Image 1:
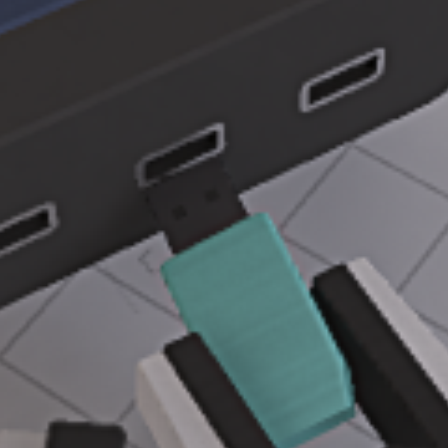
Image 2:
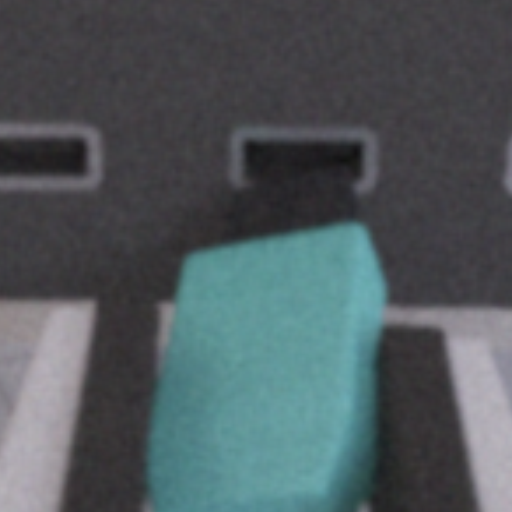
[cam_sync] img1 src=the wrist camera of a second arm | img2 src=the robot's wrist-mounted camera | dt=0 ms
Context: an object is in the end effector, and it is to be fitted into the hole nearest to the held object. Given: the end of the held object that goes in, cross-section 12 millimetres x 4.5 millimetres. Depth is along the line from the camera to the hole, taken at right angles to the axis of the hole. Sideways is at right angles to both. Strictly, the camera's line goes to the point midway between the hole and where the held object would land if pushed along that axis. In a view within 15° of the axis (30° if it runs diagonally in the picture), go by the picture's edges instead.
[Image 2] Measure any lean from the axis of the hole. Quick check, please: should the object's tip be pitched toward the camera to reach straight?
No
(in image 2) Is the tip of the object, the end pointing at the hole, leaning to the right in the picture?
Yes
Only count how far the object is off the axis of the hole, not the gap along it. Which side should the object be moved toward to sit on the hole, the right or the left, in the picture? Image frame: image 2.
right
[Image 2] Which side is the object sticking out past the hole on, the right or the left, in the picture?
left
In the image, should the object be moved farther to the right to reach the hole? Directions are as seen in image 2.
Yes
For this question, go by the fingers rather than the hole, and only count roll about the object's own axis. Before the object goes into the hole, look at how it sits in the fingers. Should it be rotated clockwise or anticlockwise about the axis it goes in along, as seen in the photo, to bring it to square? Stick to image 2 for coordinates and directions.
It should be rotated clockwise.
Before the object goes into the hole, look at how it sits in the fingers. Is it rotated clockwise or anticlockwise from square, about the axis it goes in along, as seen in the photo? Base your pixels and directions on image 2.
It's rotated anticlockwise from square.
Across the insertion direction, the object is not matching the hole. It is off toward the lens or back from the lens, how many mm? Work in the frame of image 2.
Back from the lens, 2.8 mm.
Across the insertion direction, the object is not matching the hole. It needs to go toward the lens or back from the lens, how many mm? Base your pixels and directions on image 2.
Toward the lens, 2.8 mm.
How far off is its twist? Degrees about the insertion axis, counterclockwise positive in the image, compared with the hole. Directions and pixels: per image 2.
+18
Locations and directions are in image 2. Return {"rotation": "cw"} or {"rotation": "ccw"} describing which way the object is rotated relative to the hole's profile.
{"rotation": "ccw"}
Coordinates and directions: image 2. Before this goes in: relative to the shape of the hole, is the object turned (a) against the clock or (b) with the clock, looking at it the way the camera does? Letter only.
a
